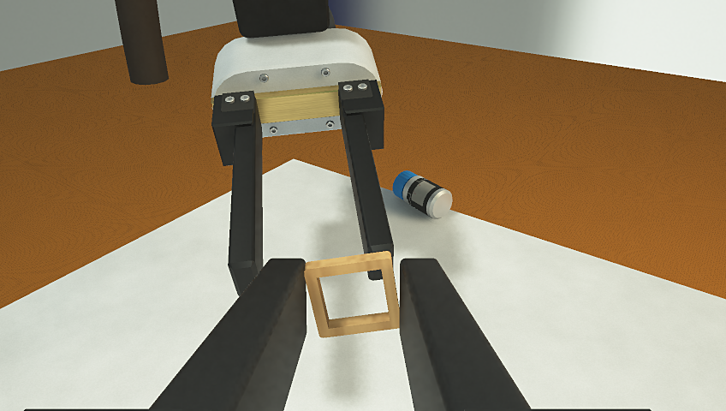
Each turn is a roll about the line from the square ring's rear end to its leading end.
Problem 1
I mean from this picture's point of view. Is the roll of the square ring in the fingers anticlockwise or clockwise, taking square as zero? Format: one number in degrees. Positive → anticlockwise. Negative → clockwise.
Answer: +9
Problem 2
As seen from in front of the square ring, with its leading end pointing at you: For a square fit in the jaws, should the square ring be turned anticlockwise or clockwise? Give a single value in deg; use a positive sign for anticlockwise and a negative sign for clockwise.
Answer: +9
